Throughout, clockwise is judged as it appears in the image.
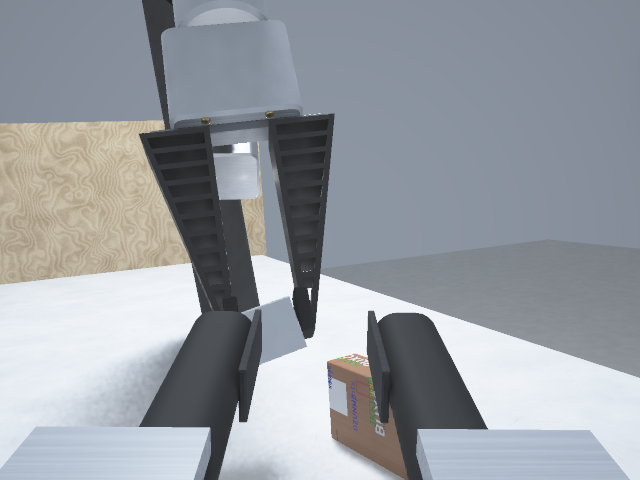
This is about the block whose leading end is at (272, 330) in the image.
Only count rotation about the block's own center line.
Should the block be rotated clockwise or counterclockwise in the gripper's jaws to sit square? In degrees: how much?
12° clockwise

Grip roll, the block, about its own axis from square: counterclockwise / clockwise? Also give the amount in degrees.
12° counterclockwise
